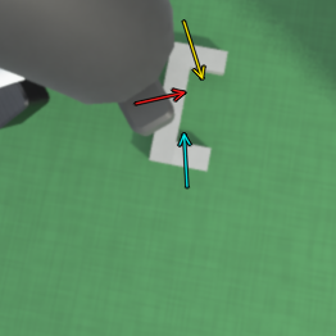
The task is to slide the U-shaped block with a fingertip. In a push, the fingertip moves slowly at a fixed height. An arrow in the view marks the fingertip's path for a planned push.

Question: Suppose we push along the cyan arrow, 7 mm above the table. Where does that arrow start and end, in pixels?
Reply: From [187, 186] to [184, 134]

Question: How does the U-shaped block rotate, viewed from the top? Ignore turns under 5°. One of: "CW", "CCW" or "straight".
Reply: straight
